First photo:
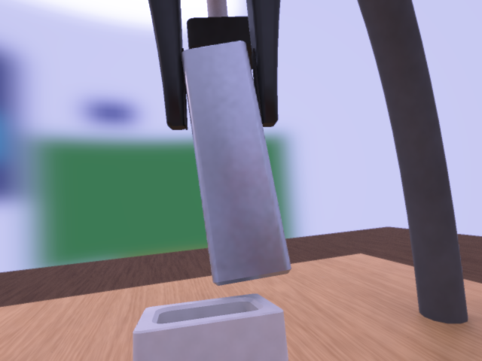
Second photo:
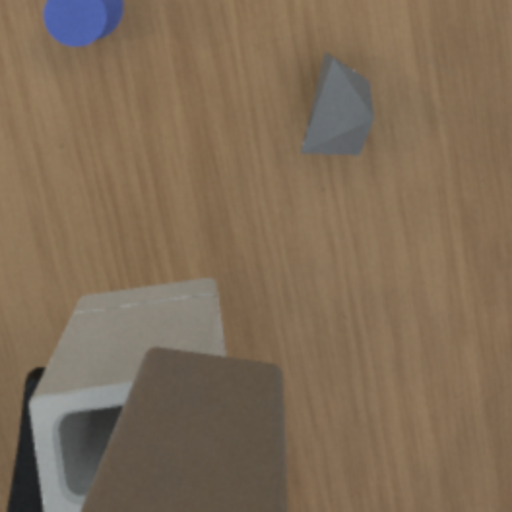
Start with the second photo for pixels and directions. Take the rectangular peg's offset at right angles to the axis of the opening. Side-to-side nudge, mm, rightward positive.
-13 mm
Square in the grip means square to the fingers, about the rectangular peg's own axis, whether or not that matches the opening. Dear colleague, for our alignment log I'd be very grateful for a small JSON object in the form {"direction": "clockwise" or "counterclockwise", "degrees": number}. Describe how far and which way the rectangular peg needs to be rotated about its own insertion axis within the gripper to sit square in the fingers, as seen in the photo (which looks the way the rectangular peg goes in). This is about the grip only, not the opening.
{"direction": "counterclockwise", "degrees": 8}
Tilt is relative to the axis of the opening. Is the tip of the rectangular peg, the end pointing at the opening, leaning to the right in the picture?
Yes
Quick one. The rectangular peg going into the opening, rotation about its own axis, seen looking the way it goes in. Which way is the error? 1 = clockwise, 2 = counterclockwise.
1
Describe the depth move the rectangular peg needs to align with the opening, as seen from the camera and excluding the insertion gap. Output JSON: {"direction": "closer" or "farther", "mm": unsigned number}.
{"direction": "farther", "mm": 15}
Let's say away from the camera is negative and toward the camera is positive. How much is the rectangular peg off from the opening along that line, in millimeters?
+15 mm
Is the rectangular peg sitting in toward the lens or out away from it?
in
